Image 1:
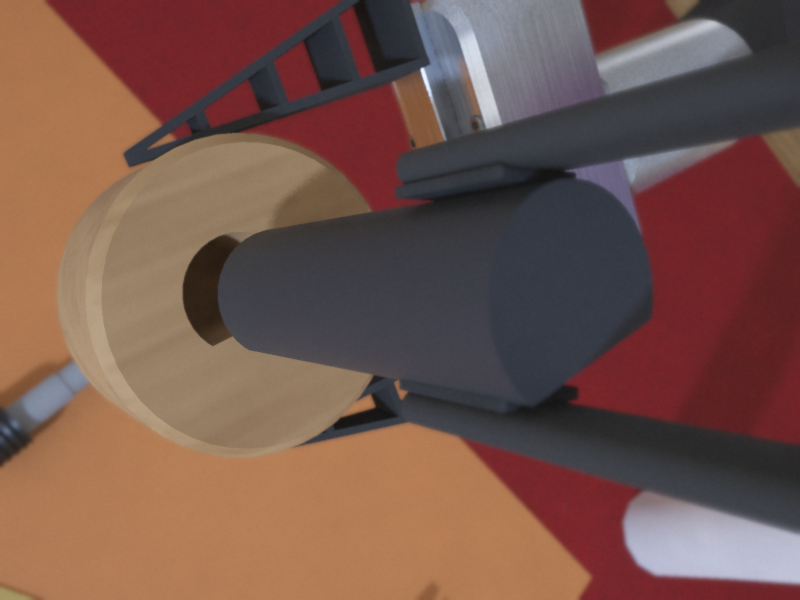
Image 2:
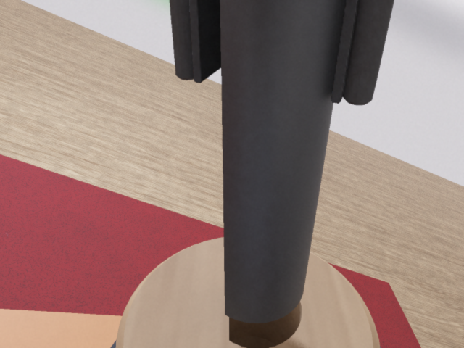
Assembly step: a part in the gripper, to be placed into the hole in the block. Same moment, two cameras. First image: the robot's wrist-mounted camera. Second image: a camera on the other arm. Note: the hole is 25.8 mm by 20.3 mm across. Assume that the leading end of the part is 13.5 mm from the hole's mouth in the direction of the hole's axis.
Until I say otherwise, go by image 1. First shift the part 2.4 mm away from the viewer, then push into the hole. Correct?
Not yet. That move goes the wrong way. Move the part 2.4 mm toward the viewer. Then guide it straight in.
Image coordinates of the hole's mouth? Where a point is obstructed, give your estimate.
(243, 292)
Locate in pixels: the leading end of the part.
(280, 293)
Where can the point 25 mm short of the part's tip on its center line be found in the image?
(343, 294)
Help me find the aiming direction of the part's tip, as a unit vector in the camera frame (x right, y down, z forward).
[-0.56, -0.01, 0.83]
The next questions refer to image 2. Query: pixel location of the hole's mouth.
(255, 305)
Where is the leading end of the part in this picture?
(253, 279)
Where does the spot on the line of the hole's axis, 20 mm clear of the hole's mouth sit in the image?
(258, 254)
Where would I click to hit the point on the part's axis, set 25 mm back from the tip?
(257, 202)
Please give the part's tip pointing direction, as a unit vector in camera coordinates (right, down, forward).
[0.00, 0.83, 0.55]
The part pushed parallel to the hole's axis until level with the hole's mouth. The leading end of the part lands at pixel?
(252, 312)
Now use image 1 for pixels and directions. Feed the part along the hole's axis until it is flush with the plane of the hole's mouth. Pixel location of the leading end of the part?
(254, 293)
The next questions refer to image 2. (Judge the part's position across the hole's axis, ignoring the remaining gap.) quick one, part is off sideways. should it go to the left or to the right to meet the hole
to the right
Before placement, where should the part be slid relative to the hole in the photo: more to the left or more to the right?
It should be slid more to the right.
